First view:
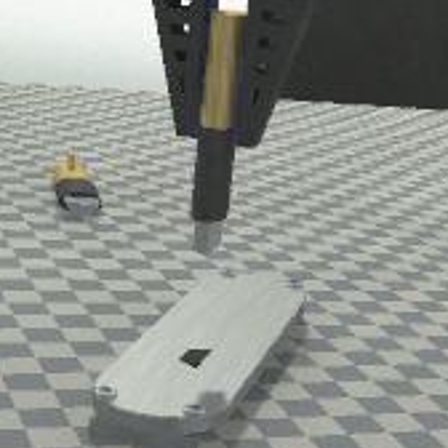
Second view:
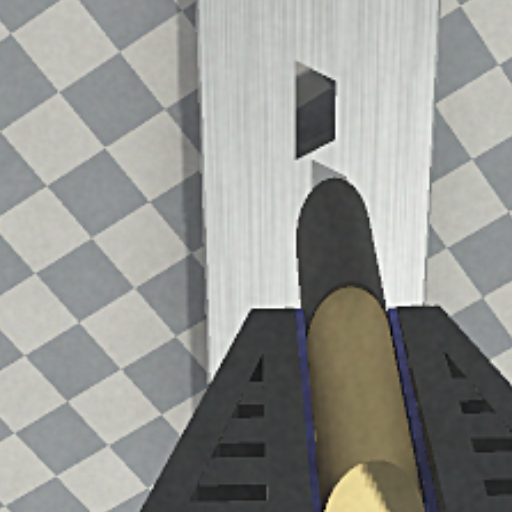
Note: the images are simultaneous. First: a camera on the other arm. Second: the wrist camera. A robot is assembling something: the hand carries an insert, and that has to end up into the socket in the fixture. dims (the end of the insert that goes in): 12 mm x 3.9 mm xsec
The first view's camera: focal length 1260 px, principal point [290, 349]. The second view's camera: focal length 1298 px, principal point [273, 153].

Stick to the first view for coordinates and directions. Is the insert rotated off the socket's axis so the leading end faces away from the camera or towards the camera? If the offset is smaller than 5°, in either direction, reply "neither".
neither
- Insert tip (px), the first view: [205, 248]
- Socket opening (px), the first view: [194, 356]
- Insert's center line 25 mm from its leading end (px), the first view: [217, 141]
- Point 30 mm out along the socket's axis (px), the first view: [207, 234]
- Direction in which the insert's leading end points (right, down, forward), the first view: [-0.12, 0.93, 0.34]
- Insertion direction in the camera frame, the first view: [-0.12, 0.93, 0.34]
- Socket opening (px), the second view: [315, 111]
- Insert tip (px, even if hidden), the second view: [328, 205]
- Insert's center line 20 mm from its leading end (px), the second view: [341, 299]
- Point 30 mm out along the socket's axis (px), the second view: [330, 219]
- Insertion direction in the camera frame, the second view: [-0.03, -0.43, 0.90]
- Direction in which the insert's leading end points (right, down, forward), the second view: [-0.03, -0.43, 0.90]
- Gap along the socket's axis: 26.6 mm
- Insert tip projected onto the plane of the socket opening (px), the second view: [315, 111]
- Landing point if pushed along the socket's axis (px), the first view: [194, 356]
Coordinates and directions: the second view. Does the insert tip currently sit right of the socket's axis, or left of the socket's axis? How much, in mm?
0.0 mm
